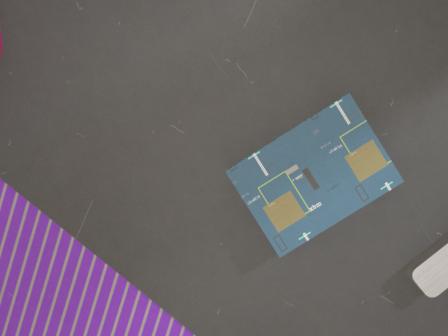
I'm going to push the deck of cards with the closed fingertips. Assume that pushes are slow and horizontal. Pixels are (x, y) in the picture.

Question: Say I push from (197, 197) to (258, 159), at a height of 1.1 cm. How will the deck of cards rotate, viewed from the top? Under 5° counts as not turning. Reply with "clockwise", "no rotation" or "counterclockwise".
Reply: clockwise
